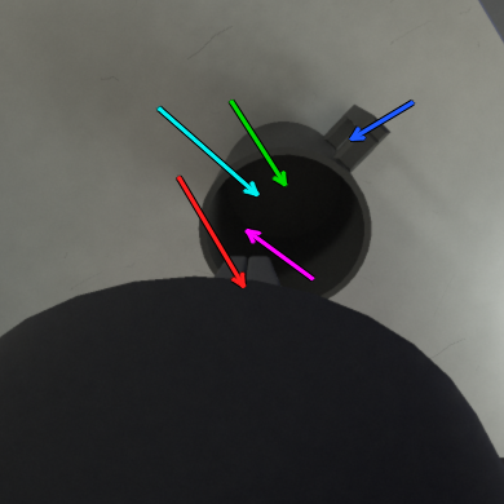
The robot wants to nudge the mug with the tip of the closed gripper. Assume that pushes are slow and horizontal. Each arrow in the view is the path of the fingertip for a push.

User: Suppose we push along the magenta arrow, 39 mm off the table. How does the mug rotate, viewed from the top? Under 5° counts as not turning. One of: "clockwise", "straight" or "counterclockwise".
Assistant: clockwise
